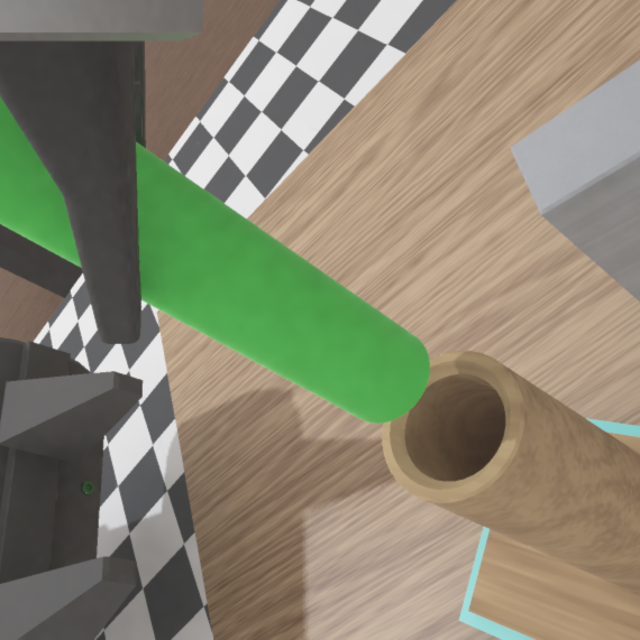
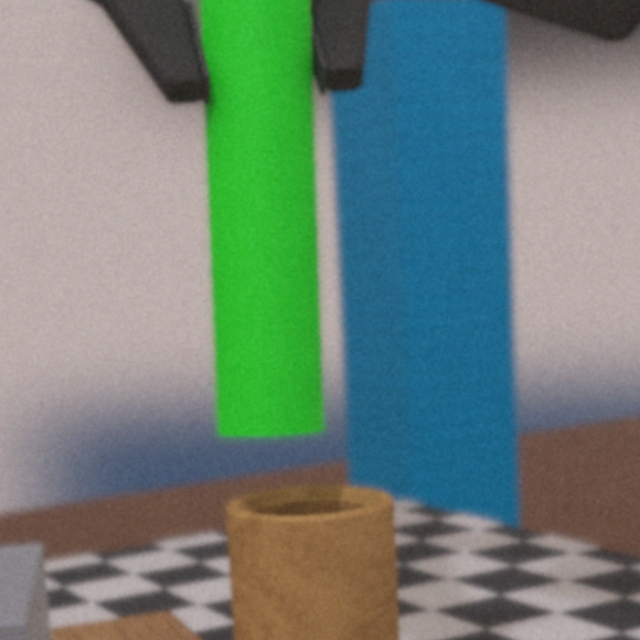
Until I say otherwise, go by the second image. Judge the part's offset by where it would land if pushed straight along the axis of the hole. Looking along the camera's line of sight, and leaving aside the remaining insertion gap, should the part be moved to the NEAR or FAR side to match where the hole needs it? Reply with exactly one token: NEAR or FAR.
FAR

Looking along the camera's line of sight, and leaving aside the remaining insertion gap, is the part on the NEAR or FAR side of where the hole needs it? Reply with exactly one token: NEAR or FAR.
NEAR

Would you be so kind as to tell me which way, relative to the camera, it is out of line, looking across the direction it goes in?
Toward the camera

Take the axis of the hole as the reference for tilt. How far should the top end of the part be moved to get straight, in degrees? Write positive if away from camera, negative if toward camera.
-4°

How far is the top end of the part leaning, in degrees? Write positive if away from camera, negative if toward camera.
+4°

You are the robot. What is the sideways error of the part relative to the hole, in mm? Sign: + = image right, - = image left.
-4.9 mm
